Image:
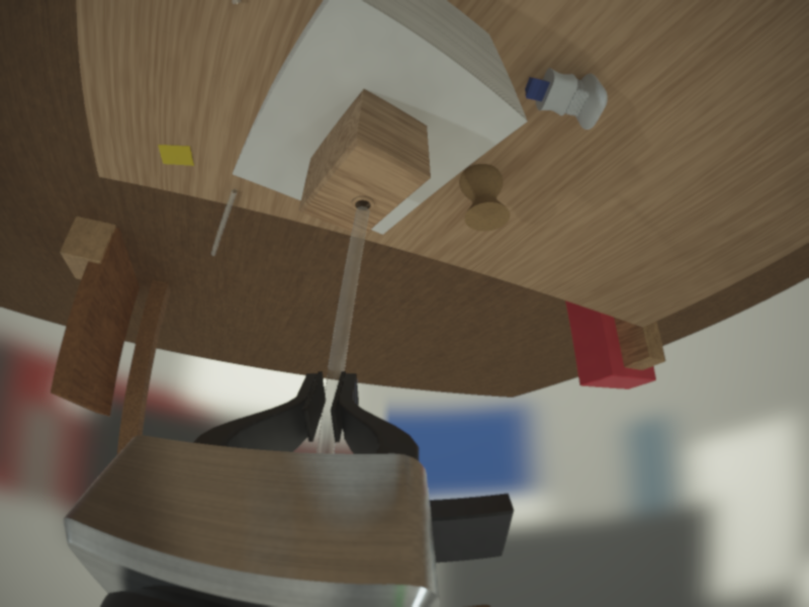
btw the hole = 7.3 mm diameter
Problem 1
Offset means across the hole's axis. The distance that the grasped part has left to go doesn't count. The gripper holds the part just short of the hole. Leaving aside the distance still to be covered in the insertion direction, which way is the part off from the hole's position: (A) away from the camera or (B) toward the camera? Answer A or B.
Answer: A
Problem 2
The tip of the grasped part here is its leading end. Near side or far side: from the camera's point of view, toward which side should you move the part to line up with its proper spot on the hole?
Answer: Near side
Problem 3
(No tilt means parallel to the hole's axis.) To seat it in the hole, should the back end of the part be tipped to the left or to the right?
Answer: right
